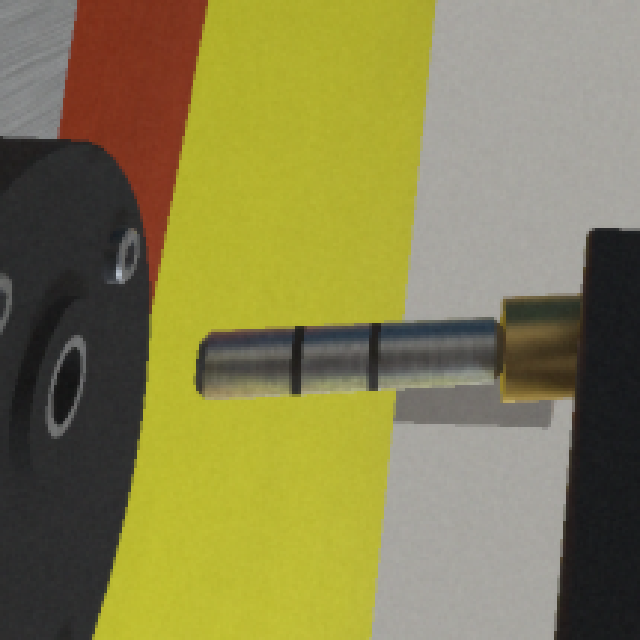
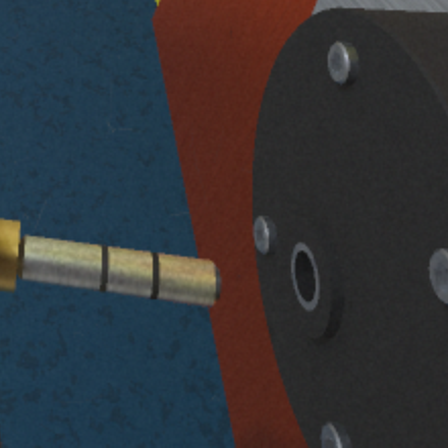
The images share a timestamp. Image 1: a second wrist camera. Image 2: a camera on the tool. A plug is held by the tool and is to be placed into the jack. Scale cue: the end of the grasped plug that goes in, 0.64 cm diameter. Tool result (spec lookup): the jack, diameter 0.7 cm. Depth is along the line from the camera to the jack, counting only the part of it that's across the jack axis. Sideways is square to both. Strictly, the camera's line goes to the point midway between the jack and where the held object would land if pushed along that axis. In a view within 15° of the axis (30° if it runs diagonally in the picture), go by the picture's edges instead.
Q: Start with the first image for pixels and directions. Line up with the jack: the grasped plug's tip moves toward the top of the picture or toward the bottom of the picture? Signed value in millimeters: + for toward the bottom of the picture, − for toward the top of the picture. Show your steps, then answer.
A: Tip at (199, 365), jack at (66, 385)
Gap along the axis ≈ 12.8 mm
Pushed straight in, it lands at (68, 361)
Its miss has a component of 24.7 px toward the top of the picture
Scale that way ≈ 11.38 px/mm
Offset = 24.7 / 11.38 = 2.2 mm
Final answer: 2.2
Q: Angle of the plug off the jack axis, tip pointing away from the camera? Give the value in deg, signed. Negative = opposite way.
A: -7
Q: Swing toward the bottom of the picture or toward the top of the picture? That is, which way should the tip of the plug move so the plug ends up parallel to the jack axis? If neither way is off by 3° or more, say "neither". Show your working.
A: Tip at (199, 365)
30 mm back along its center line: (502, 349)
If it were straight, that would be at (501, 376)
The difference has a component of 28.0 px toward the top of the picture
At about 10.78 px/mm, that's 28.0 / 10.78 = 2.6 mm
Its rear end leans asin(2.6 / 30) = 5° that way, so its tip points toward the bottom of the picture
Final answer: up
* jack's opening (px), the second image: (305, 276)
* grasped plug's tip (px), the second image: (217, 284)
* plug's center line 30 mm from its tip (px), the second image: (17, 256)
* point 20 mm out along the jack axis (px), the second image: (172, 271)
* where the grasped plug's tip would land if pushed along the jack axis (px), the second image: (301, 287)
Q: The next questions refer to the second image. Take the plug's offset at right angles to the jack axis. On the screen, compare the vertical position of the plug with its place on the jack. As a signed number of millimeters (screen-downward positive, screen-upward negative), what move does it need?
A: -1.5 mm
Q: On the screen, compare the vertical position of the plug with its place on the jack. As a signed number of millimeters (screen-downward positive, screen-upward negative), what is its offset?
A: +1.5 mm
